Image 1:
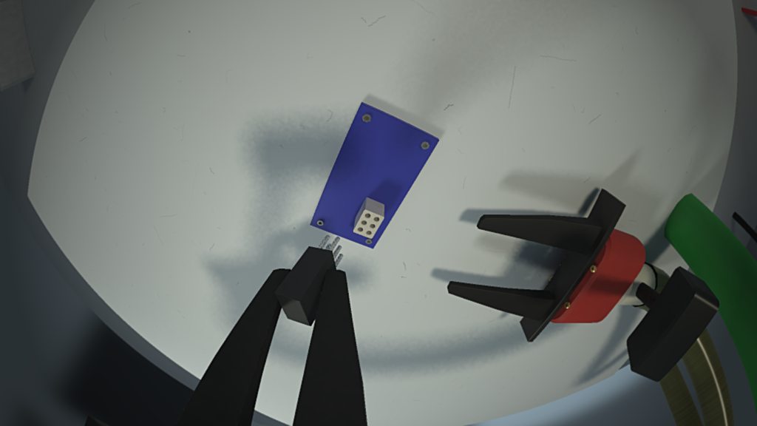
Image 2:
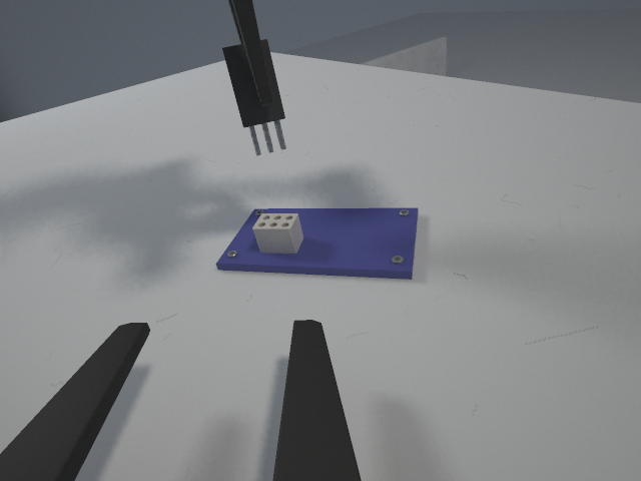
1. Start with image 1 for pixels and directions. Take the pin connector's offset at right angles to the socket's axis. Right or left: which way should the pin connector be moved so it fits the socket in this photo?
right

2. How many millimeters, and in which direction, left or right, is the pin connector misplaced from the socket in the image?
14.6 mm, left

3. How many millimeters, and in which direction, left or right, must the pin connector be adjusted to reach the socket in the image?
14.6 mm, right

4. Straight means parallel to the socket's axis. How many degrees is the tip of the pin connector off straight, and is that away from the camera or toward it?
3°, toward the camera

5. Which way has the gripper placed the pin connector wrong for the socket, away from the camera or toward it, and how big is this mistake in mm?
Toward the camera, 2.2 mm.

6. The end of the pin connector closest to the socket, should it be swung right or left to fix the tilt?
It should be swung left.

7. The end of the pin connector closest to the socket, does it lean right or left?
It leans right.

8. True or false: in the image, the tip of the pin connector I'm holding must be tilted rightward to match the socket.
False

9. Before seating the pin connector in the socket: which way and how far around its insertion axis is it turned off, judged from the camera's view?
counterclockwise 29°

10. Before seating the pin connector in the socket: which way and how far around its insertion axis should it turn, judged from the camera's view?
clockwise 29°

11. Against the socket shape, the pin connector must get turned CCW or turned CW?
CW
